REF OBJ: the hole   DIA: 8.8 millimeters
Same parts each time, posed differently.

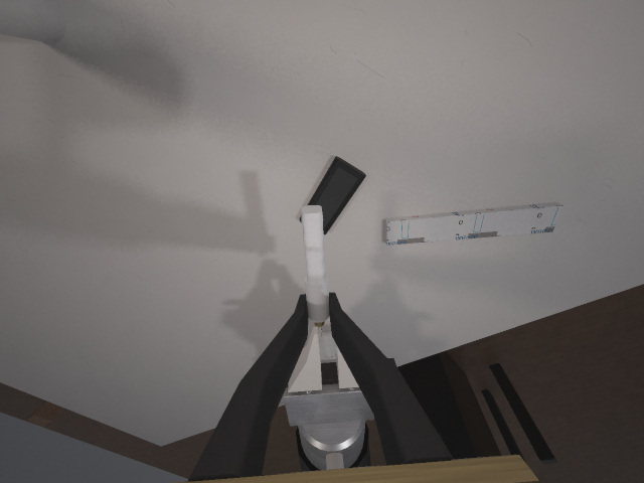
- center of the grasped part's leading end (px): (319, 322)
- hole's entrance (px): (327, 328)
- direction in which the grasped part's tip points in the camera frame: [0.04, 0.88, 0.48]
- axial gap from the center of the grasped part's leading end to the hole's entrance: 5 mm

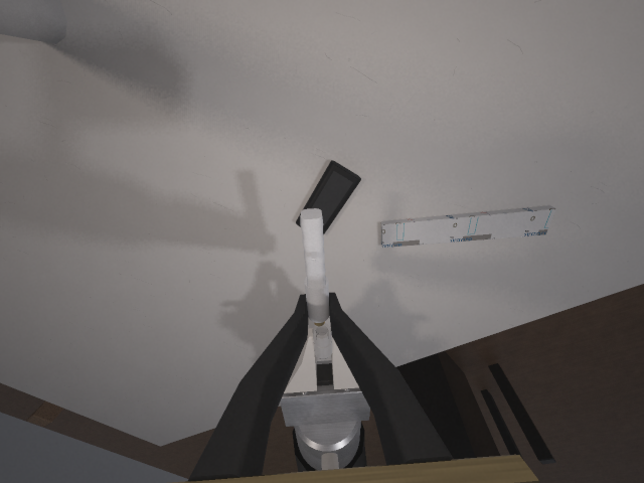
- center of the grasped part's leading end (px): (319, 321)
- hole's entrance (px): (321, 330)
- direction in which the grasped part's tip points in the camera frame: [0.04, 0.84, 0.54]
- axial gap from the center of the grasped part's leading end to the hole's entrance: 9 mm

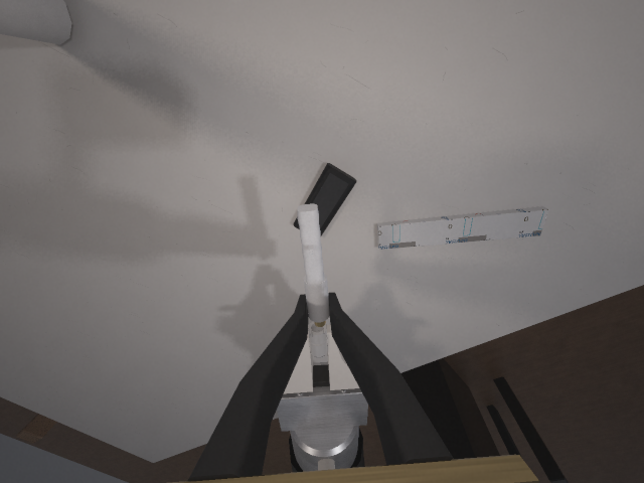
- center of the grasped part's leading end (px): (320, 322)
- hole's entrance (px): (317, 327)
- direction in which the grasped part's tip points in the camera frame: [0.08, 0.89, 0.45]
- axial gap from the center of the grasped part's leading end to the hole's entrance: 7 mm

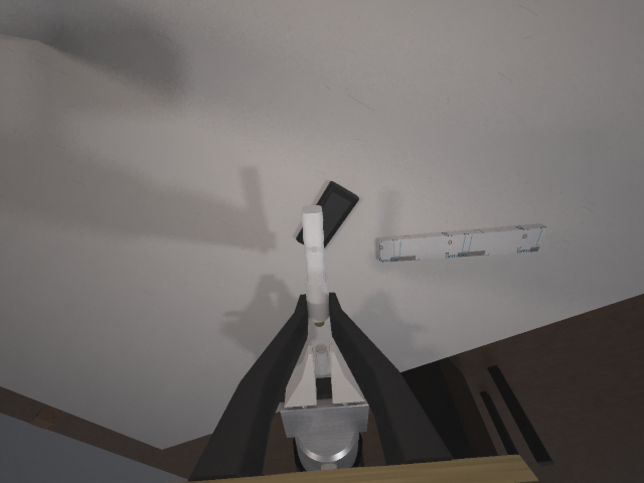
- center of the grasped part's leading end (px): (319, 322)
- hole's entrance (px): (321, 348)
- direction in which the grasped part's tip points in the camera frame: [0.04, 0.88, 0.48]
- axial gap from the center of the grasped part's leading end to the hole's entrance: 27 mm
